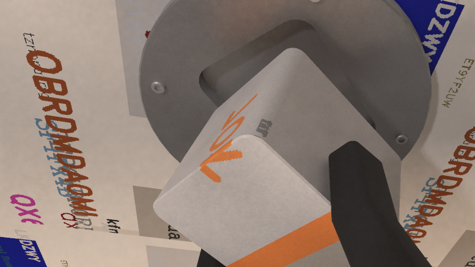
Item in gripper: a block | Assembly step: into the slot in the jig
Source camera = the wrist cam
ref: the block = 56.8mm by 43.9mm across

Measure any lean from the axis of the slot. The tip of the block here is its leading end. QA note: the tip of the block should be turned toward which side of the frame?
Left

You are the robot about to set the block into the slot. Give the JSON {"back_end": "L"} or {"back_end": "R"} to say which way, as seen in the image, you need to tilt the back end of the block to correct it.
{"back_end": "R"}

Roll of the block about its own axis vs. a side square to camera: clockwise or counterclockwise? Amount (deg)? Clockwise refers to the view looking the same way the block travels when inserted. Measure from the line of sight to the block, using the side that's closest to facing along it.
clockwise, 32°

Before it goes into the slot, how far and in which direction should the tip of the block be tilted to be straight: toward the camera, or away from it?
5° toward the camera

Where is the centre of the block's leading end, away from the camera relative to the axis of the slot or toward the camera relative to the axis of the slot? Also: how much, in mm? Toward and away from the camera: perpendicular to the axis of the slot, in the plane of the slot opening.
toward, 7 mm

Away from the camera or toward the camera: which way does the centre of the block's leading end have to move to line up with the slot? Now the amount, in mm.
away, 7 mm

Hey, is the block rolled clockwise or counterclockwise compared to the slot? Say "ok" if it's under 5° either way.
counterclockwise

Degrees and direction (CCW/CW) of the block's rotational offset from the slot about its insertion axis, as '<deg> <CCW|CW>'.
13 CCW

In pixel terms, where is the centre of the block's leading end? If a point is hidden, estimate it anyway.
(306, 139)

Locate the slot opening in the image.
(291, 107)

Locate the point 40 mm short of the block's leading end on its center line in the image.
(280, 221)

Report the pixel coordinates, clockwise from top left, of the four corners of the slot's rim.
(189, 77), (303, 10), (382, 134), (282, 176)

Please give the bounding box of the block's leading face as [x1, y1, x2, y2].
[210, 43, 404, 211]

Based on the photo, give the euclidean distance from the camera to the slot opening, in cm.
17.7 cm

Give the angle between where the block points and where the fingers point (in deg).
12°

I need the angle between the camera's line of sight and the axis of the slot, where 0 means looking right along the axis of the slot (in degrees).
37°

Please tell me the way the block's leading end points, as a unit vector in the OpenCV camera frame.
[0.18, -0.64, 0.75]

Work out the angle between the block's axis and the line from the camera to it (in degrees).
37°

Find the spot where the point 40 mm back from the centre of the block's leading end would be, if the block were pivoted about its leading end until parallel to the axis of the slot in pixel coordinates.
(305, 232)

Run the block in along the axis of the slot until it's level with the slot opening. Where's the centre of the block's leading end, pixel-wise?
(307, 94)
